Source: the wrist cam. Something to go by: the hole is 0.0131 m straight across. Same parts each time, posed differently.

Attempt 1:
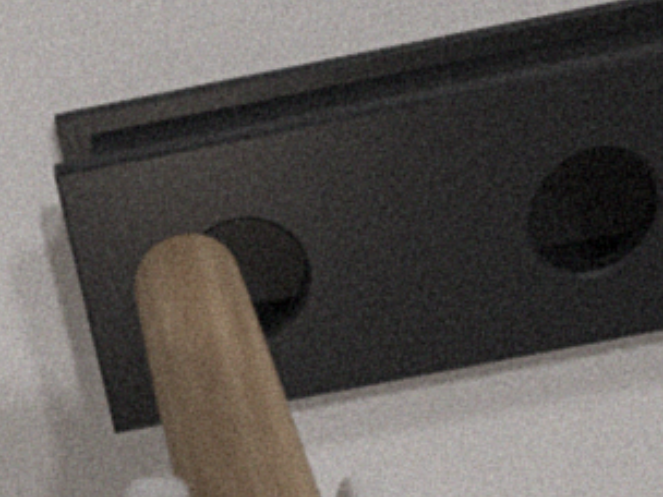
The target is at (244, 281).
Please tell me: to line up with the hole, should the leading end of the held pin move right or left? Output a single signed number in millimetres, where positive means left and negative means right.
-5.9
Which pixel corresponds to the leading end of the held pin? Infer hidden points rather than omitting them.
(187, 285)
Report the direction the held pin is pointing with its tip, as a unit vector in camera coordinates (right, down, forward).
[-0.11, -0.58, 0.80]
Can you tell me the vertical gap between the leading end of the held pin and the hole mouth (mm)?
0.4 mm

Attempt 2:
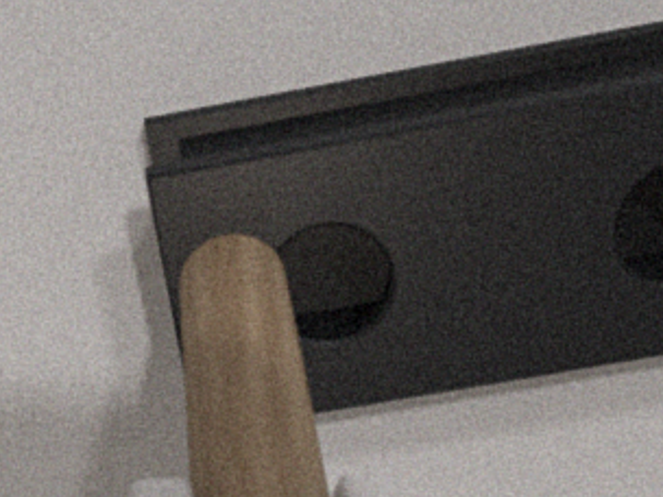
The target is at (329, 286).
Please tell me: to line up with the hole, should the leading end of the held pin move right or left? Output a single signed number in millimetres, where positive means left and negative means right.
-9.8
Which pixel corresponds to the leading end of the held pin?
(232, 285)
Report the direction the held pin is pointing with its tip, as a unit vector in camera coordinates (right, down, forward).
[-0.02, -0.59, 0.81]
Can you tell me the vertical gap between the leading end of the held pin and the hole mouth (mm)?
1.6 mm

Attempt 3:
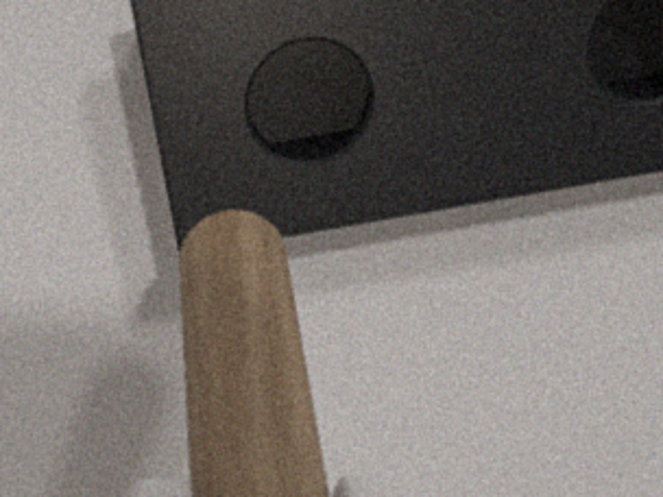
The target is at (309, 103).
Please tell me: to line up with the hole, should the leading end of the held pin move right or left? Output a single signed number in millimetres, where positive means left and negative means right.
-10.7
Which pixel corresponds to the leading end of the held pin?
(232, 261)
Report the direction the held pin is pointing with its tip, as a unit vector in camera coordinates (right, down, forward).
[-0.02, -0.63, 0.77]
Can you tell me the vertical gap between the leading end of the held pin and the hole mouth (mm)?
16.9 mm

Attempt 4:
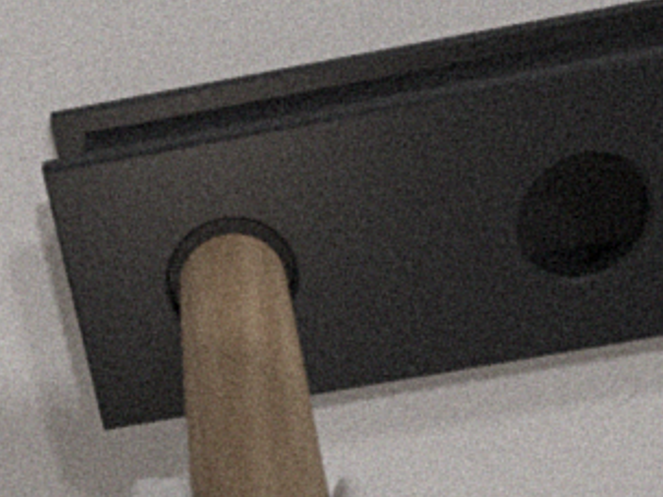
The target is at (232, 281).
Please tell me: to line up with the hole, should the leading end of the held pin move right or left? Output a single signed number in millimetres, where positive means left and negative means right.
0.0
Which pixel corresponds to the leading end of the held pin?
(232, 285)
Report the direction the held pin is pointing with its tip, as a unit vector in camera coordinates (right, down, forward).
[-0.02, -0.59, 0.81]
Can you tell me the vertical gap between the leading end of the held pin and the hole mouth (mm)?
1.0 mm

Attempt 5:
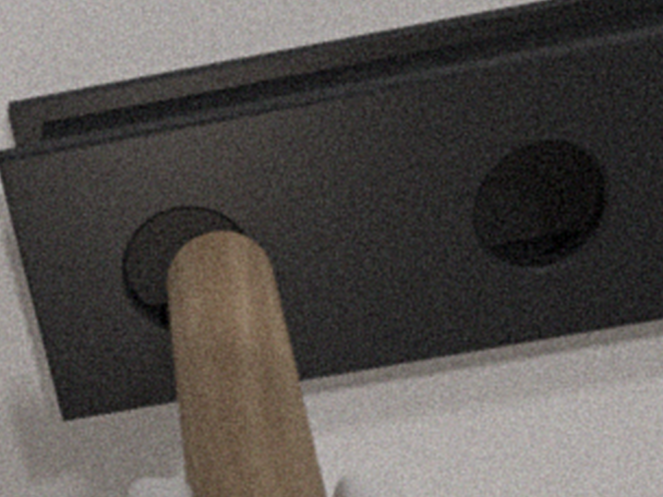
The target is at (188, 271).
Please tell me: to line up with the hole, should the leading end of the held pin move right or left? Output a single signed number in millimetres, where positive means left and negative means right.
+3.2
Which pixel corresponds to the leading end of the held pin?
(220, 282)
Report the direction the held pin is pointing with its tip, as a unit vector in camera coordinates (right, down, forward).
[-0.04, -0.59, 0.81]
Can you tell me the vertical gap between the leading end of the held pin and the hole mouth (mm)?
1.2 mm
